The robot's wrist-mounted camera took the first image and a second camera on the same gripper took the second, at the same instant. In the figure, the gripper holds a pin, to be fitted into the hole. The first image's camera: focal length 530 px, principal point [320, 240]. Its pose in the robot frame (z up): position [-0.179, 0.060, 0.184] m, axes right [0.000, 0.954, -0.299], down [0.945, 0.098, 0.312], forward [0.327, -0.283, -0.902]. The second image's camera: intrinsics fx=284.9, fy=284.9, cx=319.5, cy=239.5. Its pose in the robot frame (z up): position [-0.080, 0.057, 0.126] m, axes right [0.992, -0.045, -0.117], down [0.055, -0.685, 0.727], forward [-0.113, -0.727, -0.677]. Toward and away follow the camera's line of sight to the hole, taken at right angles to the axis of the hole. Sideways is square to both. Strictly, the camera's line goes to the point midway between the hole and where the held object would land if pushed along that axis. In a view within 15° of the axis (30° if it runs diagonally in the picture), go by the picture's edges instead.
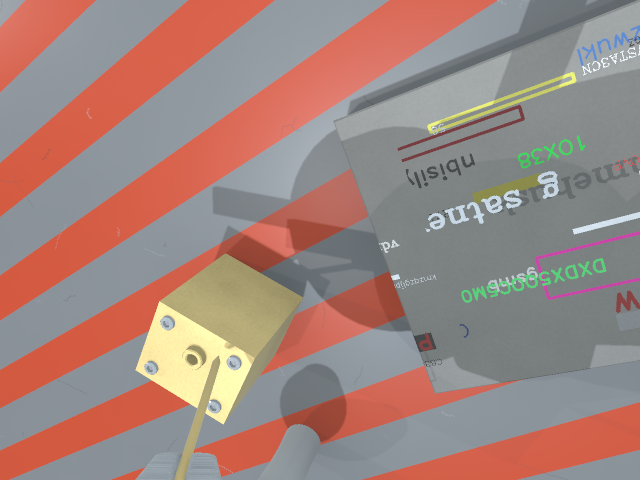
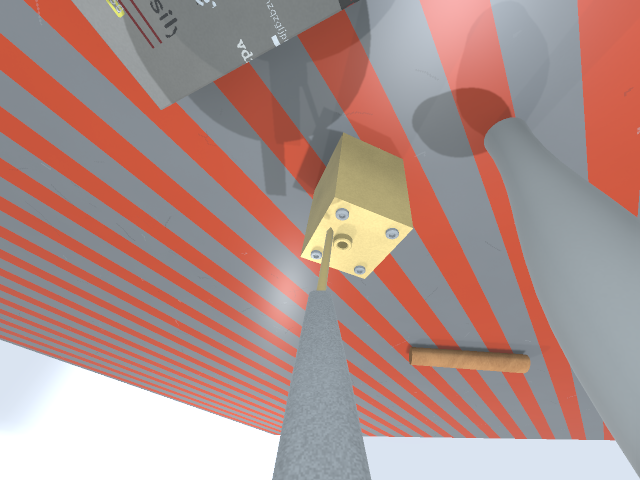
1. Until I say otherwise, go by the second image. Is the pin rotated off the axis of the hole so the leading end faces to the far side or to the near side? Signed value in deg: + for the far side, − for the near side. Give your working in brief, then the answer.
Leading end at [330, 227]
30 mm back along its center line: [323, 276]
If it were straight, that would be at [321, 298]
The difference has a component of 17.9 px to the near side
At about 1.96 px/mm, that's 17.9 / 1.96 = 9.1 mm
Its tail end leans asin(9.1 / 30) = 18° that way, so its leading end points to the far side
Answer: 18
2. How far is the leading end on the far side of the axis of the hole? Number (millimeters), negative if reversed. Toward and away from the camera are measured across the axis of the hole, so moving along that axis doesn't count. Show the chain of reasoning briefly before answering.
The second image: leading end at [330, 227], hole at [342, 245]
The first image: leading end at [218, 355], hole at [191, 360]
Let g be the gap along the axis, d the offset away from the second image's camera, and s the offset to the right in the second image
s ≈ -5.1 mm
In the second image it looks -6.3 mm out along the axis: 0.74 g + 0.67 d + 0.02 s = -6.3
In the first image it looks 5.1 mm across the axis (down is positive): -0.79 d + 0.61 s = 5.1
Solving: g = 1.0 mm, d = -10.4 mm
Answer: -10.4
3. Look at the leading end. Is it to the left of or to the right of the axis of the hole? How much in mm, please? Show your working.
Leading end at [330, 227], hole at [342, 245]
Gap along the axis ≈ 1.1 mm
Pushed straight in, it lands at [331, 225]
Its miss has a component of 13.4 px left
Scale that way ≈ 2.63 px/mm
Offset = 13.4 / 2.63 = 5.1 mm
Answer: 5.1 mm left
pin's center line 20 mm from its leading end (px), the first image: [206, 394]
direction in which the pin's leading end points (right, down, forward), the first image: [-0.01, -0.35, 0.94]
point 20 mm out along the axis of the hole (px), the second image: [338, 288]
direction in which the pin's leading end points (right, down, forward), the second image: [0.10, -0.49, 0.87]
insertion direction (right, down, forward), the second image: [0.12, -0.73, 0.68]
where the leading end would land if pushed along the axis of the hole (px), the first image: [220, 354]
